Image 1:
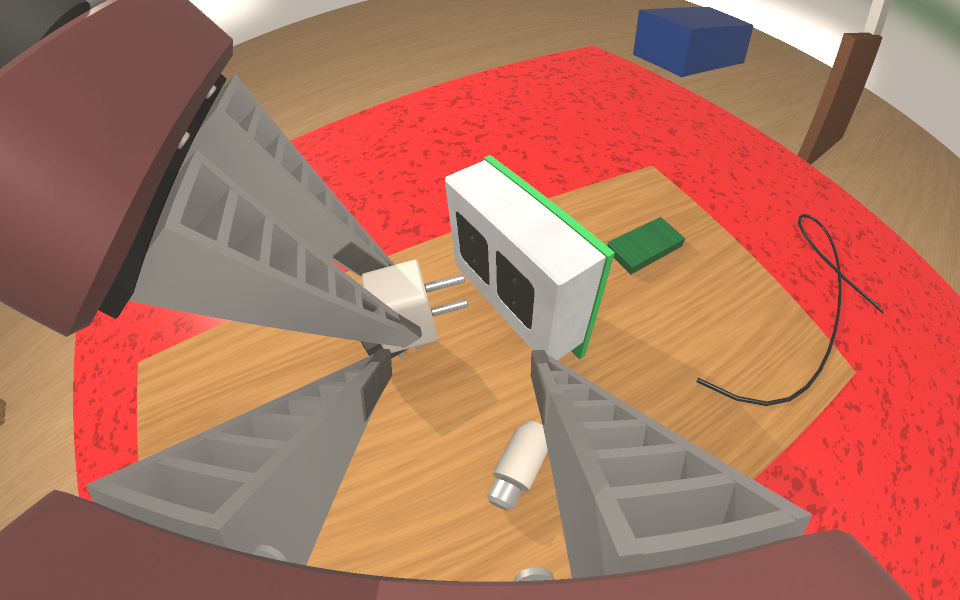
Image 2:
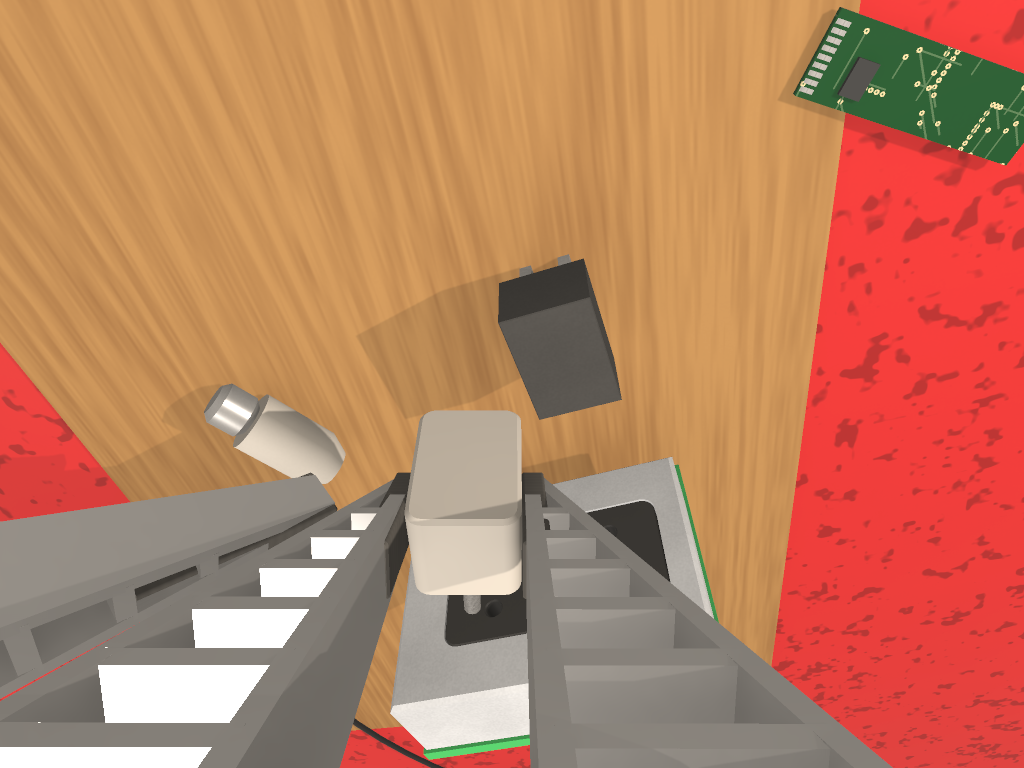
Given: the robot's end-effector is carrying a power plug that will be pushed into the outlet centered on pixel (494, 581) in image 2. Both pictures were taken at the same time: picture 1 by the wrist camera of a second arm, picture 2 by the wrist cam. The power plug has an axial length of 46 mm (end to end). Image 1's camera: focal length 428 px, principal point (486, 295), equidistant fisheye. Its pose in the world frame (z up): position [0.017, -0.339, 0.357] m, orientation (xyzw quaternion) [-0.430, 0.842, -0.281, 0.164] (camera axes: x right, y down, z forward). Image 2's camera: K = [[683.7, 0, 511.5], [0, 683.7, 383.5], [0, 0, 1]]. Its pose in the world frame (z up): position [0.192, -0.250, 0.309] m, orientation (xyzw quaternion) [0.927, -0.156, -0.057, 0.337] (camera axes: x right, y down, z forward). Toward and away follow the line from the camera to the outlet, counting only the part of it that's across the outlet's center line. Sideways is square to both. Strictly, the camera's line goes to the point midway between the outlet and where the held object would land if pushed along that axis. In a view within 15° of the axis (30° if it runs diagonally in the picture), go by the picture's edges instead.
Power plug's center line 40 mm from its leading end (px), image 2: (467, 476)
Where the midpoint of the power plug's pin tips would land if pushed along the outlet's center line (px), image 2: (505, 625)
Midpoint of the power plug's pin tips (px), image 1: (465, 290)
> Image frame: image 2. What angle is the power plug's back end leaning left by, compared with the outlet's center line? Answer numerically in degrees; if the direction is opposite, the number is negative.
-17
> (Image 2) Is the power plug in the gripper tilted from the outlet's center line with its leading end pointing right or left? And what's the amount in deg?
Left, 17°
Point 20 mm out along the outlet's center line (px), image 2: (471, 545)
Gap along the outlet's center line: 26 mm
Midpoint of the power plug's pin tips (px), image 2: (474, 577)
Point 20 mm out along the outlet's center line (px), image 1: (482, 310)
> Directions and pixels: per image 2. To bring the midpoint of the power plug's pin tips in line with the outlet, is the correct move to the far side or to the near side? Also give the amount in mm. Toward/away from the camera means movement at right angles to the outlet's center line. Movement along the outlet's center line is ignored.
Far side, 16 mm
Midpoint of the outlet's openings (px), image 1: (513, 291)
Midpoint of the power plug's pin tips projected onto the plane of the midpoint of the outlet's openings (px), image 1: (509, 266)
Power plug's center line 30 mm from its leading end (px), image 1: (404, 307)
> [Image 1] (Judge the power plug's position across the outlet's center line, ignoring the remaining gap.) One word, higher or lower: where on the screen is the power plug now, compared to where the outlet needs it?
higher
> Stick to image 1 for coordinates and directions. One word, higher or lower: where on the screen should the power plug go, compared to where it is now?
lower
